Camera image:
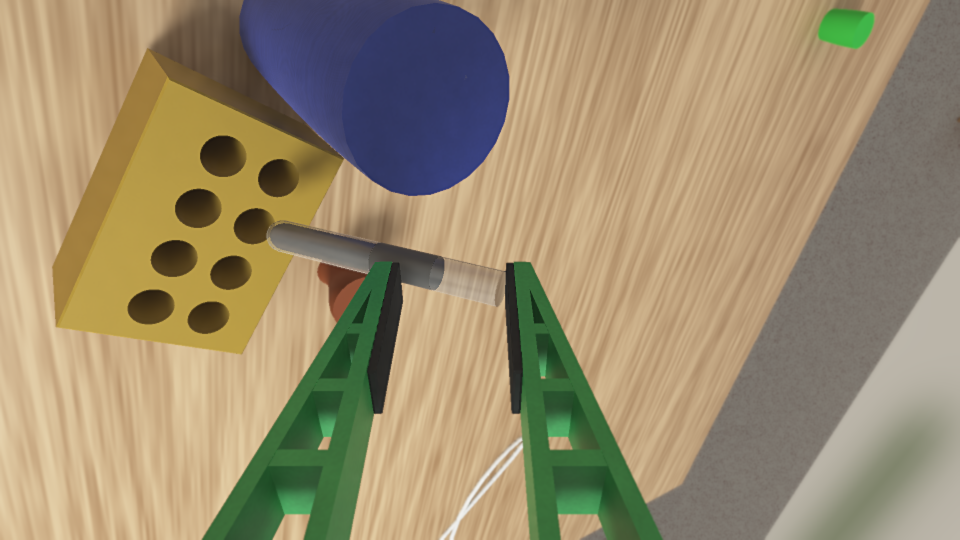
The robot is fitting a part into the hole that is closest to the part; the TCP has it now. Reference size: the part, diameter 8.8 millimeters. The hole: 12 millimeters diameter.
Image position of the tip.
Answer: (270, 233)
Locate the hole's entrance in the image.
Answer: (254, 226)
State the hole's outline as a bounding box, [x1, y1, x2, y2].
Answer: [233, 208, 275, 244]
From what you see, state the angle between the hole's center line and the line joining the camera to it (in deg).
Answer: 29°
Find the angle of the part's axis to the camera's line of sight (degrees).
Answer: 51°
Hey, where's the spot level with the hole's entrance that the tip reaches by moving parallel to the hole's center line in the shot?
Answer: (255, 210)
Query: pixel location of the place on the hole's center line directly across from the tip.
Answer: (270, 249)
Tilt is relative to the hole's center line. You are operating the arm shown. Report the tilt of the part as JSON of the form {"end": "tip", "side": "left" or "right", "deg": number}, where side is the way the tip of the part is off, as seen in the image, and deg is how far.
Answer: {"end": "tip", "side": "left", "deg": 34}
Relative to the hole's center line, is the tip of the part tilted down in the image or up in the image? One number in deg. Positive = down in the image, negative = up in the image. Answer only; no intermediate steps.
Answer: 0
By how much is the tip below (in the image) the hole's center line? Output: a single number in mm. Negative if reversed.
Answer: -5
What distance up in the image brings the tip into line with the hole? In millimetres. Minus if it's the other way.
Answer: -5
